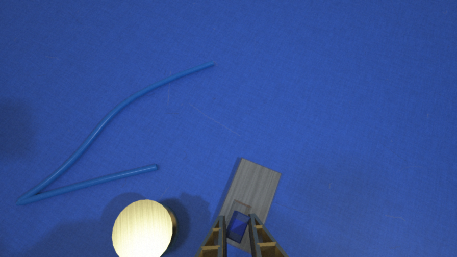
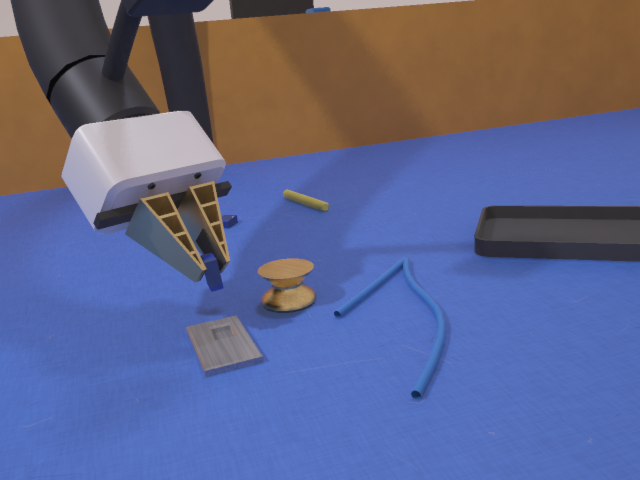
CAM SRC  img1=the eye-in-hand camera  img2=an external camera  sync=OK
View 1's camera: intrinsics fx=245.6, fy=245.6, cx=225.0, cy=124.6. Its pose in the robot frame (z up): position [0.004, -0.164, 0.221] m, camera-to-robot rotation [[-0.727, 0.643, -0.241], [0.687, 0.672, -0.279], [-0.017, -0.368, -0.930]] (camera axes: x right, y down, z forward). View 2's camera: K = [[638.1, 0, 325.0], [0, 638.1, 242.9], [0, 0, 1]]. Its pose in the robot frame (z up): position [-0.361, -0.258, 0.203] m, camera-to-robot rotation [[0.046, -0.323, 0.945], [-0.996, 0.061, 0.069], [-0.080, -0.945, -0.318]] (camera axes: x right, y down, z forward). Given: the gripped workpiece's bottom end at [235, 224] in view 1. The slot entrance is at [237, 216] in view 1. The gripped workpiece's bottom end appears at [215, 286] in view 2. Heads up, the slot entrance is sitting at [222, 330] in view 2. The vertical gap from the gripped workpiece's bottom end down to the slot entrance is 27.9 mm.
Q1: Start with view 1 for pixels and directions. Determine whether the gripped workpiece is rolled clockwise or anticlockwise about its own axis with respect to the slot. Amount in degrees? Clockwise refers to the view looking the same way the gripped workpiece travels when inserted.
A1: 2 degrees clockwise
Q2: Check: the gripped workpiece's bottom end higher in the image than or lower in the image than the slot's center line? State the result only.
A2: lower
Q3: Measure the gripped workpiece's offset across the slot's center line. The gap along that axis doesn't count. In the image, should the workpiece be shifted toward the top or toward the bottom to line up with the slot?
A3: Toward the top
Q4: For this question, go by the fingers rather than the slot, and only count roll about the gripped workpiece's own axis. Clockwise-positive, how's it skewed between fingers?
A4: +28°
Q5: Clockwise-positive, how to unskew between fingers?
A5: -28°
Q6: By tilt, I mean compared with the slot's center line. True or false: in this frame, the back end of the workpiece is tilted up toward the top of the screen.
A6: False
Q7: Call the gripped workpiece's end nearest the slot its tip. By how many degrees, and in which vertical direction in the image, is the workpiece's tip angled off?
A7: 3° up
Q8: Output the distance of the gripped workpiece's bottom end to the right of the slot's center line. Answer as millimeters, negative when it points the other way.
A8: -2.5
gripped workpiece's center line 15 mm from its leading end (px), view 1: [237, 226]
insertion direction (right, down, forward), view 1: [0.02, 0.37, 0.93]
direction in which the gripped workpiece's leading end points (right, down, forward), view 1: [-0.06, 0.31, 0.95]
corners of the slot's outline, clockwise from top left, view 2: [210, 327], [228, 323], [235, 334], [216, 339]
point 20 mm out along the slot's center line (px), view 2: [218, 301]
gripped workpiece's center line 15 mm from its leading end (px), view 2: [210, 264]
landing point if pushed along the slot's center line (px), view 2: [221, 327]
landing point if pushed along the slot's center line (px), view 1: [234, 224]
